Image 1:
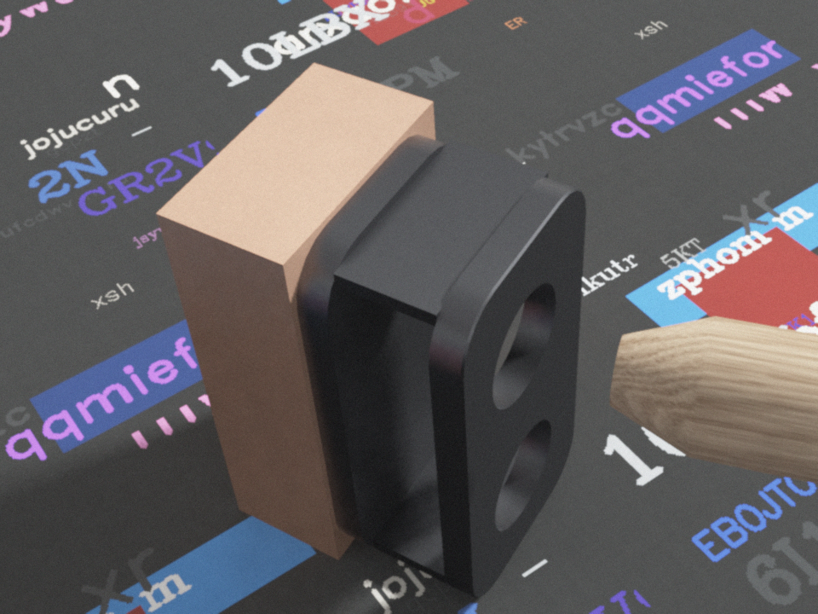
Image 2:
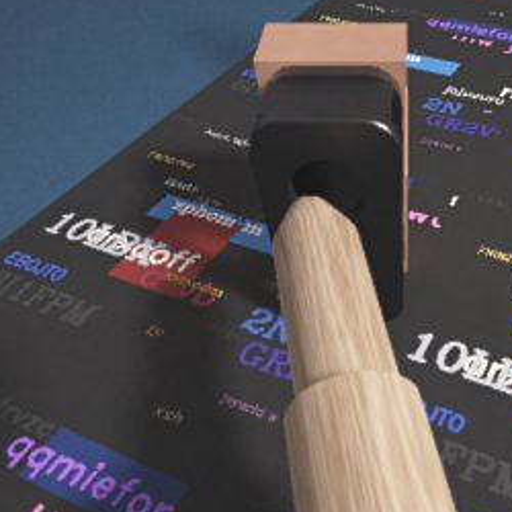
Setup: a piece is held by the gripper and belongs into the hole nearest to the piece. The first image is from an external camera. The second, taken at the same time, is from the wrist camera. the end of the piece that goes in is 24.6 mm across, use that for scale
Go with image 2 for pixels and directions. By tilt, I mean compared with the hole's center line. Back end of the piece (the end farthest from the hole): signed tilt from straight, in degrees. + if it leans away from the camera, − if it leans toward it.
-4°

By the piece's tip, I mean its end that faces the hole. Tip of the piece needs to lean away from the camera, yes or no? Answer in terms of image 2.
No

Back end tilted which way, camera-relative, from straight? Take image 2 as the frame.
Toward the camera.

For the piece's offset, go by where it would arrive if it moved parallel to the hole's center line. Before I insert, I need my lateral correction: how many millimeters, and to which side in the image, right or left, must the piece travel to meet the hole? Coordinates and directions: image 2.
4.5 mm, right

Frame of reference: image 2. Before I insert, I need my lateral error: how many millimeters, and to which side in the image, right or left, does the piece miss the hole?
4.5 mm, left

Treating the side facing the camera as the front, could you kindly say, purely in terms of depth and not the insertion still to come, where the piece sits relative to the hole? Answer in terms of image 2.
In front of it

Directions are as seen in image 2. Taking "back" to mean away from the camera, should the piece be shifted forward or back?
back

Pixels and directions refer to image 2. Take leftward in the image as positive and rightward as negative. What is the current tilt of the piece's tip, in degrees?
13°
